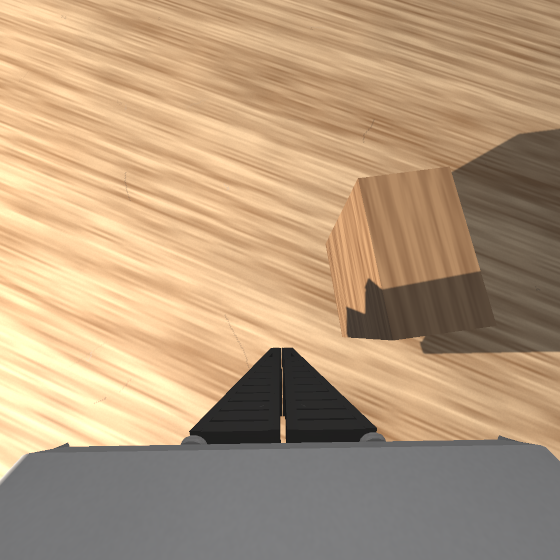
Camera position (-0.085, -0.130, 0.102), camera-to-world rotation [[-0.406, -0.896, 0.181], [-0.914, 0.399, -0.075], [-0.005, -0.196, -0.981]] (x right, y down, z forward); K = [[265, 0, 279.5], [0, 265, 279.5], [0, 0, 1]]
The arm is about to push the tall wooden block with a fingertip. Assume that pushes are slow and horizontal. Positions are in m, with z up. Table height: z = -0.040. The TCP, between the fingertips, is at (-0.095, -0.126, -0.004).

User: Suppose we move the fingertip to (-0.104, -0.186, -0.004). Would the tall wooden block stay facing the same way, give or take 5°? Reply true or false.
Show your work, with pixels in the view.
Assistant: The push goes from (281, 363) to (430, 320).
In the view, it goes mostly right.
The center of mass is at (383, 271). Projected to the push's height, it's at (387, 269).
The push's line passes below the center of mass.
Pushing right, below the center of mass, turns it counterclockwise.
Answer: false

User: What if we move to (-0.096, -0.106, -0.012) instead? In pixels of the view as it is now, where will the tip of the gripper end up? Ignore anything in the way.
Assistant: (239, 384)

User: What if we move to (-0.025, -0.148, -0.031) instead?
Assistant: (266, 215)

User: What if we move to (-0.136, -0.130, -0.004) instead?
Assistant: (338, 467)

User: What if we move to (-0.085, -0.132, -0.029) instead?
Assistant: (285, 332)

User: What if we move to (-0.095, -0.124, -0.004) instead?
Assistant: (277, 365)

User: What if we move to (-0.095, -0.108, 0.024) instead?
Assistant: (223, 402)
